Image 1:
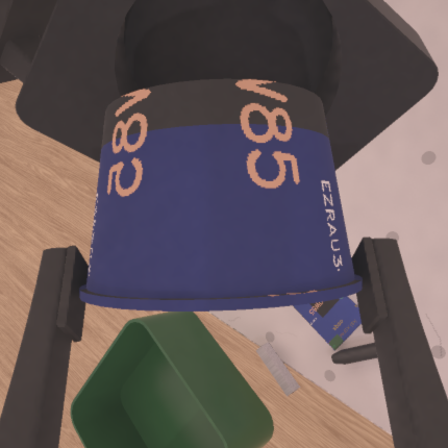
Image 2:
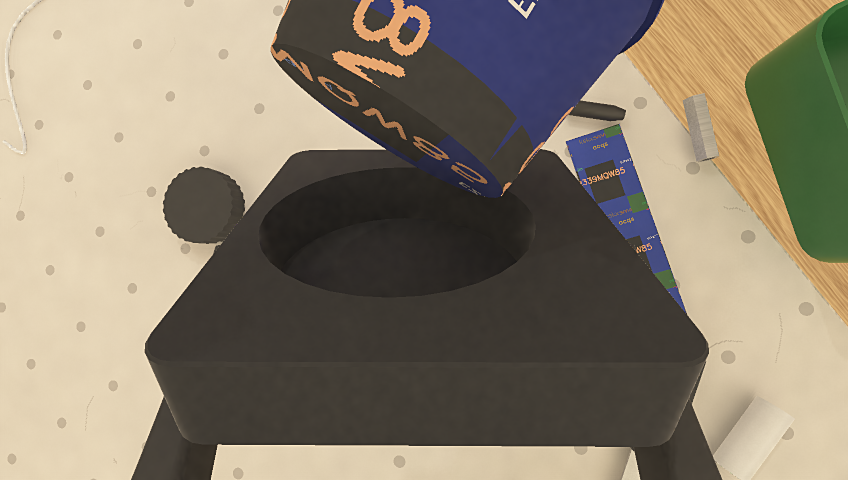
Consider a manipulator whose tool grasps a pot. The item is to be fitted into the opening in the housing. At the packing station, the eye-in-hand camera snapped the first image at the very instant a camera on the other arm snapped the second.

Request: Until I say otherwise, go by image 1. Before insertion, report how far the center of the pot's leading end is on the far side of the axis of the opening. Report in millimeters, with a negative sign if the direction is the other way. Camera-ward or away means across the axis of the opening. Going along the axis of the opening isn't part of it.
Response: -3.3
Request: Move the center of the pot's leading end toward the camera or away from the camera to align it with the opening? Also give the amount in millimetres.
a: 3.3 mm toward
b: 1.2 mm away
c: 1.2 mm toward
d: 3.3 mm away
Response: d
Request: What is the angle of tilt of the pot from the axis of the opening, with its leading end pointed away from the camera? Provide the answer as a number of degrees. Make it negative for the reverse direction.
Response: -42
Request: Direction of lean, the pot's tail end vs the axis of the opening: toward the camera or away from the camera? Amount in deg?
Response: away, 42°
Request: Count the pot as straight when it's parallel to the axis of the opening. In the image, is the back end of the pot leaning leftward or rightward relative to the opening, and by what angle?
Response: Rightward, 3°
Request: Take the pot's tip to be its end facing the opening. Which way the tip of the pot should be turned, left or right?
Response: It should be turned to the right.
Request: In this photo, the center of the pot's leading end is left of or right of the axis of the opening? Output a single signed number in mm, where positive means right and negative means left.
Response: -3.2
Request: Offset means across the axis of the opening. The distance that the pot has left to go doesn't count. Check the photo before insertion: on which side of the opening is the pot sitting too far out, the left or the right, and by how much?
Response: The left, 3.2 mm
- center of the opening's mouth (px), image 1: [227, 81]
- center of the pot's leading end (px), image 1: [213, 114]
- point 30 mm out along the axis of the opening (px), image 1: [226, 150]
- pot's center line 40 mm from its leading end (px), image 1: [220, 281]
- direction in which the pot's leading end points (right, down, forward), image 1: [-0.04, -1.00, -0.04]
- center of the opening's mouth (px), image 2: [398, 215]
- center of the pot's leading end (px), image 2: [389, 130]
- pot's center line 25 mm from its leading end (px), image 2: [454, 20]
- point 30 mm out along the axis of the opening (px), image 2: [393, 76]
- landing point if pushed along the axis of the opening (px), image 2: [393, 224]
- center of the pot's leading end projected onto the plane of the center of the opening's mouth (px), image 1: [215, 70]
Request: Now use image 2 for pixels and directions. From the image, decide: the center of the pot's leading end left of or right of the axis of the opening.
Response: left
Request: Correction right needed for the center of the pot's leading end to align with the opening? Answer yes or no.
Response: yes
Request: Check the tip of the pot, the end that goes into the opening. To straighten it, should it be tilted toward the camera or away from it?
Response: Away from it
